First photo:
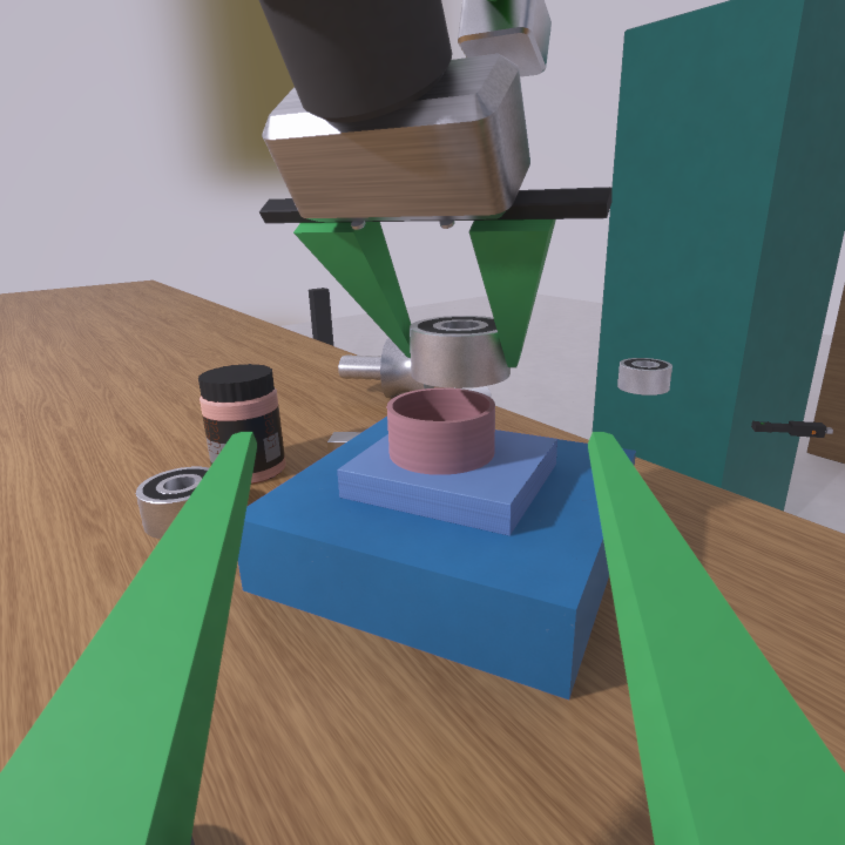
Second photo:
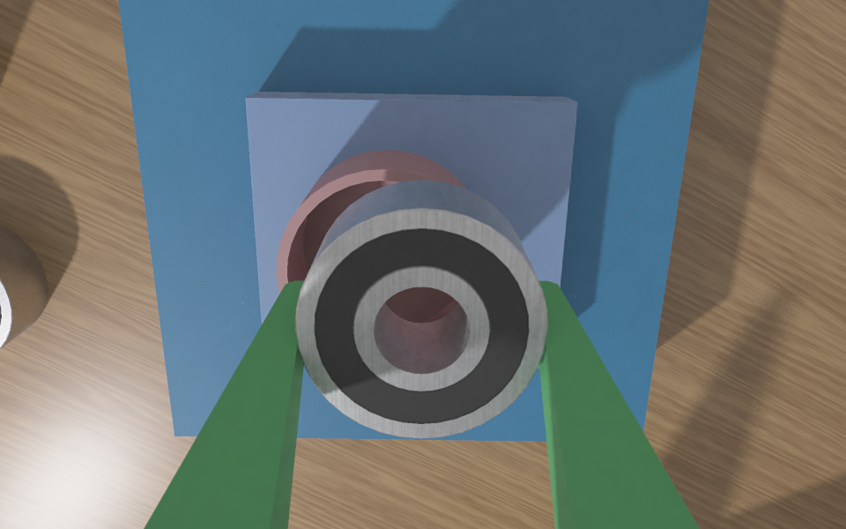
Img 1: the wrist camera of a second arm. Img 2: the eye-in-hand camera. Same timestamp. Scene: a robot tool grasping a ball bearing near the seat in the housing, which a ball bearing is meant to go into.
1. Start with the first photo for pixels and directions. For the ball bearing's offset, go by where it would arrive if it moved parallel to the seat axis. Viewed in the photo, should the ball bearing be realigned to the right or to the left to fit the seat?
Left
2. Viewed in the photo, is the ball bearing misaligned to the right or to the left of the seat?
Right
